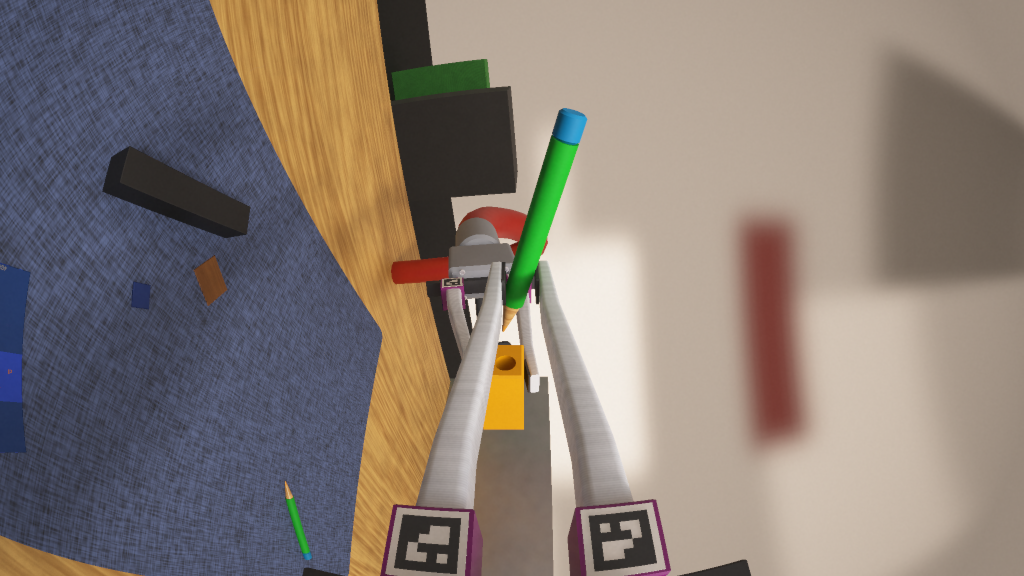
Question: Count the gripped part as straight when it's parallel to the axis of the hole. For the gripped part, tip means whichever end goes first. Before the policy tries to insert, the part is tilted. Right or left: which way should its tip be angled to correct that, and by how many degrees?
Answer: Right, 14 degrees
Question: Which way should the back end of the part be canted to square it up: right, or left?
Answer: It should be canted left.
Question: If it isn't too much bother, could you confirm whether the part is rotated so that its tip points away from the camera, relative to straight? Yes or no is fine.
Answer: Yes
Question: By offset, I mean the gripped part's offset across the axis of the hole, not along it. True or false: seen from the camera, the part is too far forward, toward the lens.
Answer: False
